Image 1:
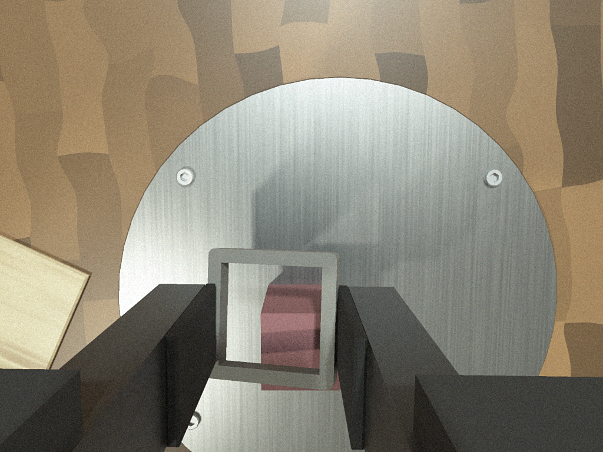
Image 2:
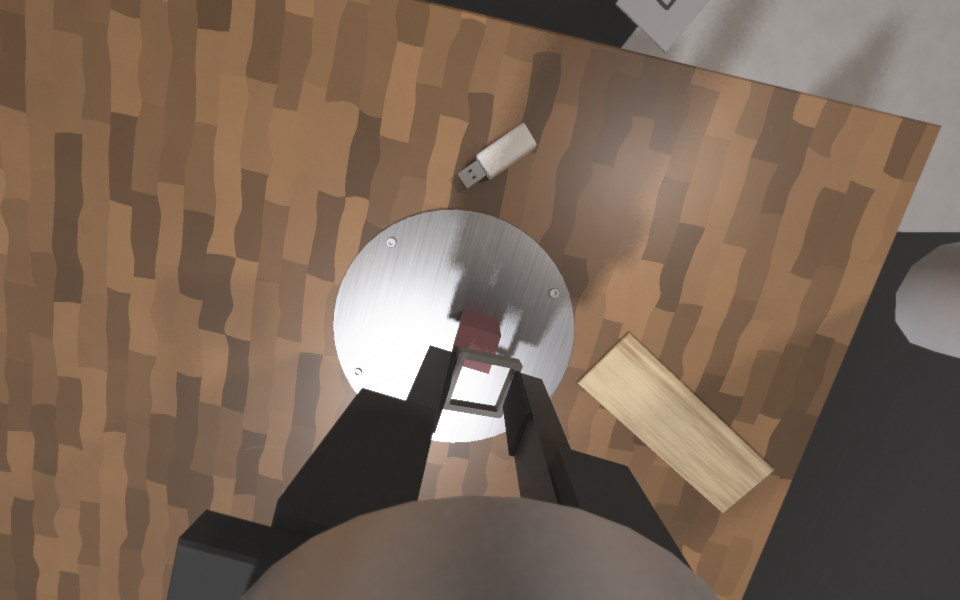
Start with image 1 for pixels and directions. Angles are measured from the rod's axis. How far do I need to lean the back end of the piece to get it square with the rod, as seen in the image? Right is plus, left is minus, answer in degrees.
13.8°

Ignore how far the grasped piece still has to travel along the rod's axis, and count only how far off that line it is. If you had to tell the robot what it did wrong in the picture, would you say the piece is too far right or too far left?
I'd say it's too far left.

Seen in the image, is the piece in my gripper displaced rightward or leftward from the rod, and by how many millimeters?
Leftward, 6.7 mm

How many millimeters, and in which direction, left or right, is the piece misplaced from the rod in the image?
6.7 mm, left

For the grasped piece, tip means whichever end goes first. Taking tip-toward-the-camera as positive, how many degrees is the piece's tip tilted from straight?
-5.9 degrees

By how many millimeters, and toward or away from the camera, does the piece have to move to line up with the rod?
10.9 mm away from the camera.

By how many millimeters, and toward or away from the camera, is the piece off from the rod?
10.9 mm toward the camera.

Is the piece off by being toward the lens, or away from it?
Toward the lens, 10.9 mm.
